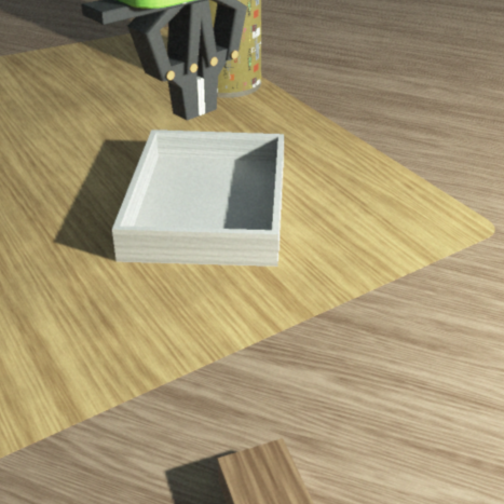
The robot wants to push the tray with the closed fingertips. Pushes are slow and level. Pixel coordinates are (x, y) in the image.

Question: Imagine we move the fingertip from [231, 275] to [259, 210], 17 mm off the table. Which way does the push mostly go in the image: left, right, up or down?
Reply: up

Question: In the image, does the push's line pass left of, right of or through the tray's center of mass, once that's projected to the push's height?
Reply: Right of it

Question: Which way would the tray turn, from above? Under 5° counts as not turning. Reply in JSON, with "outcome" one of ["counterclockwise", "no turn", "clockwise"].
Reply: {"outcome": "counterclockwise"}
